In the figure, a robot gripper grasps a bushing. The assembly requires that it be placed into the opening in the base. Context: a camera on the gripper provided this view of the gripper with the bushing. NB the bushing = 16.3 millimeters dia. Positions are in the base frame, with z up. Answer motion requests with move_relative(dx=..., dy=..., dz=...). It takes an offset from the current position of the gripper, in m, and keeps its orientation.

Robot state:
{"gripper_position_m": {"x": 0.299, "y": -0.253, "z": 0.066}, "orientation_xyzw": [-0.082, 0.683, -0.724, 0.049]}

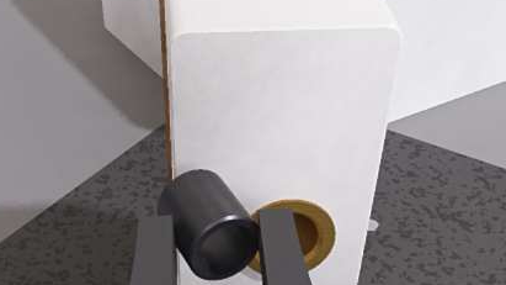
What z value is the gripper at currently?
0.066

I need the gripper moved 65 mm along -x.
move_relative(dx=-0.065, dy=0.000, dz=0.000)
